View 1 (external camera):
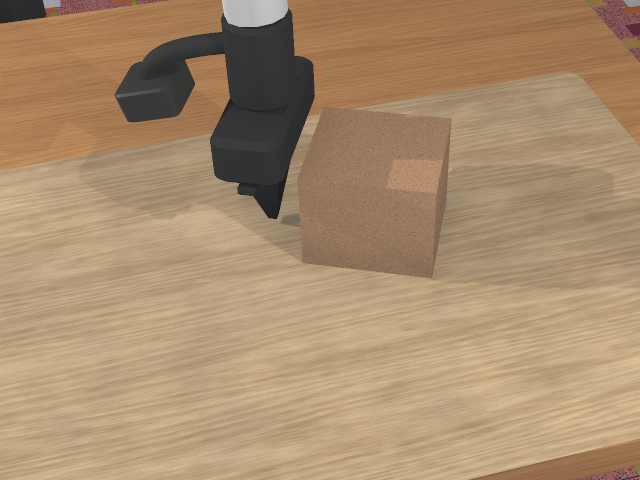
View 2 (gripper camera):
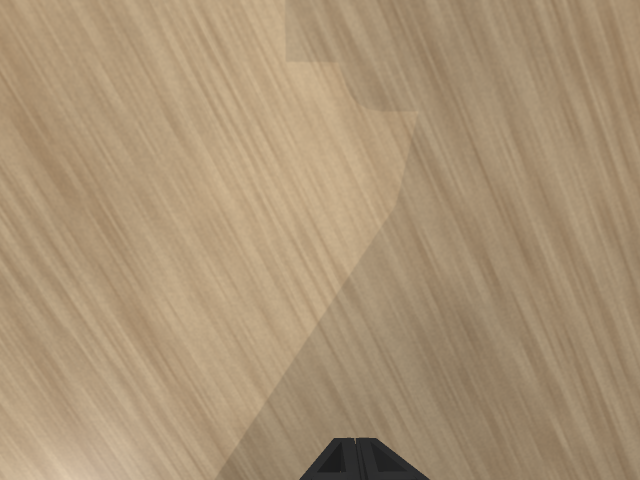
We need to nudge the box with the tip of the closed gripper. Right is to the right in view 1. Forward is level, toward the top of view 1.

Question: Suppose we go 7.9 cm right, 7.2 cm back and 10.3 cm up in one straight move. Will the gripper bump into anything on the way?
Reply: Yes
